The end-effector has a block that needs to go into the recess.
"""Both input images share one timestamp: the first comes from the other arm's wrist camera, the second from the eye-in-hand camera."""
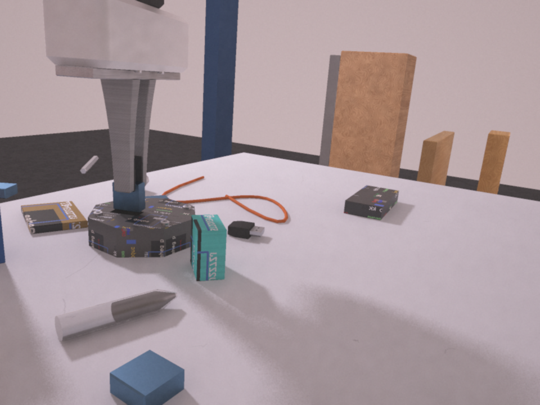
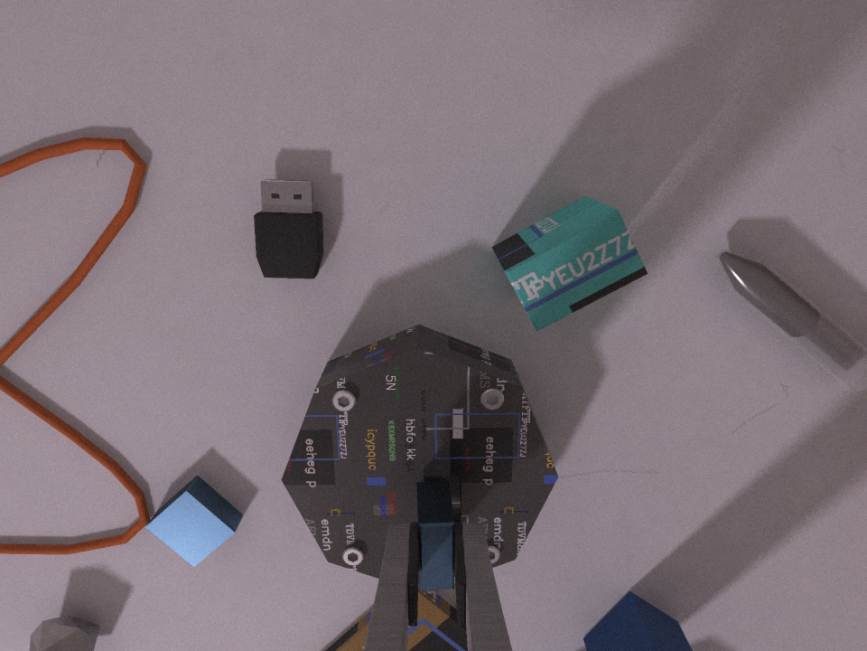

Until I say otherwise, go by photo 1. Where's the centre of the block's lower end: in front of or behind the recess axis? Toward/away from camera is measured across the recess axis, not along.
behind
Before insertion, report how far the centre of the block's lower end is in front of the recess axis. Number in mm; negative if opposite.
-2.3
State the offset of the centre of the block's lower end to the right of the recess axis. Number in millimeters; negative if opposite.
1.9
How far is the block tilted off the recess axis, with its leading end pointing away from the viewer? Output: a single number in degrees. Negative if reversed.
2
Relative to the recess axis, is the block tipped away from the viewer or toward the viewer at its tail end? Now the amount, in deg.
2° toward
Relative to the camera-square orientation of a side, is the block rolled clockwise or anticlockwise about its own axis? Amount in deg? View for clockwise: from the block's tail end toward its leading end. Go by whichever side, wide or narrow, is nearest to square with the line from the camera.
29° clockwise
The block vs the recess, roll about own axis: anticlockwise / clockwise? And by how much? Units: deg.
0°
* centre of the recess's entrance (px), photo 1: [126, 212]
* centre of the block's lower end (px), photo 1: [129, 209]
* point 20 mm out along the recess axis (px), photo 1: [126, 186]
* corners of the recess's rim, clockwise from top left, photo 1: [109, 212], [117, 208], [144, 211], [137, 216]
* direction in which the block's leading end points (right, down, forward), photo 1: [-0.06, 0.95, 0.32]
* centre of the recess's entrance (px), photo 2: [443, 509]
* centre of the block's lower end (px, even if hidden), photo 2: [433, 511]
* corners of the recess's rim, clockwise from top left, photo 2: [424, 477], [461, 476], [461, 541], [425, 542]
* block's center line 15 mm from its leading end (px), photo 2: [435, 543]
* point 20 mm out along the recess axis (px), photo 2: [444, 553]
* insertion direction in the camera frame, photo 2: [0.00, -0.30, 0.95]
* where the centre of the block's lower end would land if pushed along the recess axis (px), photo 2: [433, 508]
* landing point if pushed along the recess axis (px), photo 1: [129, 211]
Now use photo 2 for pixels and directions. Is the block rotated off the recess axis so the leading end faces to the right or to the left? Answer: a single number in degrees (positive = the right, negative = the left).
-3
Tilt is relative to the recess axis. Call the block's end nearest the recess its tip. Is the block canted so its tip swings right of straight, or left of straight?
Left
